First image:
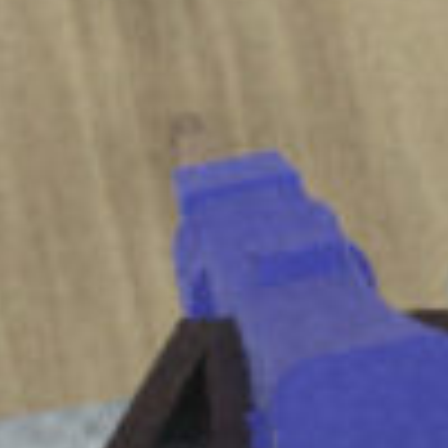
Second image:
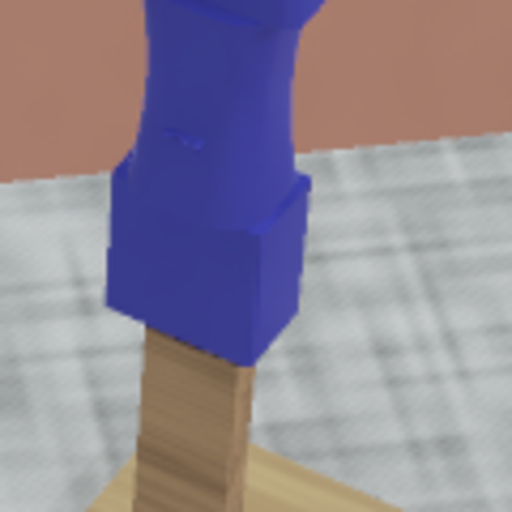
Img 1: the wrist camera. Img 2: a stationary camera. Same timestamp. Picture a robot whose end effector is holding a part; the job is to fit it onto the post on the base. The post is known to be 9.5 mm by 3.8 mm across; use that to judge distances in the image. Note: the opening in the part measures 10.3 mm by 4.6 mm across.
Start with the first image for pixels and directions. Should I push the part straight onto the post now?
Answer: Yes. It's lined up and straight, so push it straight on.
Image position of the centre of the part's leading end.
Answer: [240, 243]
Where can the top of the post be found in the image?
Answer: [235, 236]
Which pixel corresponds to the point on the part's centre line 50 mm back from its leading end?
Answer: [313, 375]
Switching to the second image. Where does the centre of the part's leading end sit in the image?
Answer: [201, 309]
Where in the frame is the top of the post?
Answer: [201, 335]
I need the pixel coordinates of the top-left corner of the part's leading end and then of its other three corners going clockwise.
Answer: [153, 249], [300, 311], [250, 372], [101, 308]
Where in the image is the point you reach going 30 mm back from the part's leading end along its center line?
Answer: [222, 42]
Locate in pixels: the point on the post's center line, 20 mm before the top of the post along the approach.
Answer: [215, 162]
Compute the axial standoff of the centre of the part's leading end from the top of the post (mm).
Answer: 3 mm
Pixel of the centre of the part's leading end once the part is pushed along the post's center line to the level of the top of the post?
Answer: [199, 335]
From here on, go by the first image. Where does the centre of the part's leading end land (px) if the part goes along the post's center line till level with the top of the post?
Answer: [237, 237]
